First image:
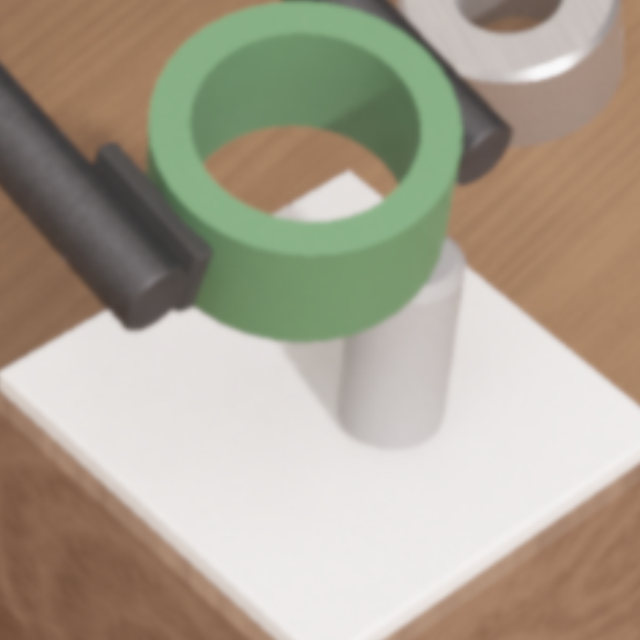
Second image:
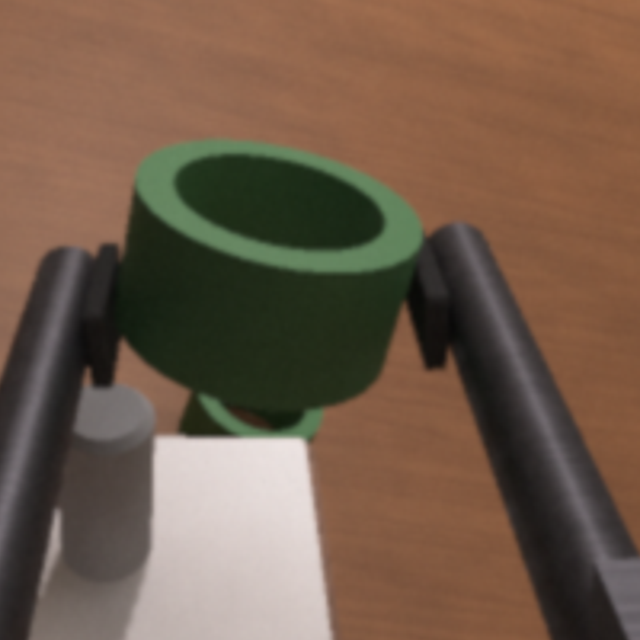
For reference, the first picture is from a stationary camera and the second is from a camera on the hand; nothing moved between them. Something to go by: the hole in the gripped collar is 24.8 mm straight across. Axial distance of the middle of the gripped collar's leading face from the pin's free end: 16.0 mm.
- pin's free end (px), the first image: [410, 255]
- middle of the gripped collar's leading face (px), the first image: [296, 216]
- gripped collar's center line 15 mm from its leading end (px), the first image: [304, 139]
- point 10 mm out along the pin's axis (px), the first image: [418, 194]
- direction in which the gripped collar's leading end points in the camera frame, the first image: [-0.17, 0.58, 0.79]
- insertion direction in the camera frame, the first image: [-0.16, 0.73, 0.66]
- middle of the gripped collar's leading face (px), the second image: [249, 328]
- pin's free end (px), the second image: [104, 410]
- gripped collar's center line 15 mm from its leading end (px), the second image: [275, 219]
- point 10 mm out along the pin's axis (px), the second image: [103, 352]
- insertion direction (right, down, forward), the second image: [-0.06, 0.82, 0.57]
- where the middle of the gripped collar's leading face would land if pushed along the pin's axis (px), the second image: [241, 421]
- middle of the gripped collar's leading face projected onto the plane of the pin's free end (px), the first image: [286, 315]
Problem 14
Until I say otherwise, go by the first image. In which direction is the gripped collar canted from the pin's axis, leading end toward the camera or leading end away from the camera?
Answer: away
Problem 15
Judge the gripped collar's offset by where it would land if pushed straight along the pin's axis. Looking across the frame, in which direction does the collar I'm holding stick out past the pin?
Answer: To the left.
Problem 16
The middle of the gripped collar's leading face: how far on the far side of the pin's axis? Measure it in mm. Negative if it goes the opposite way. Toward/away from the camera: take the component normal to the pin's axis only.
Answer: -11.9
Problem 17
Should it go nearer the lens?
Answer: No
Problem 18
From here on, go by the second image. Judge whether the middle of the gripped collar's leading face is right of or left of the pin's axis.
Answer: right
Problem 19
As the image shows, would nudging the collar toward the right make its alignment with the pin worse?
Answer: Yes
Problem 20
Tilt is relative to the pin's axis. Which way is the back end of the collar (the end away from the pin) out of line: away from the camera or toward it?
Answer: Away from the camera
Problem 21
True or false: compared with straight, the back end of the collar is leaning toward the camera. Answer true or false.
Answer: false
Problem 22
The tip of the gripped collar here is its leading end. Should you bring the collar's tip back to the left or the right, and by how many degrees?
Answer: The right, 8°
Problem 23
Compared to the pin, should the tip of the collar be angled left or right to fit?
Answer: Right.
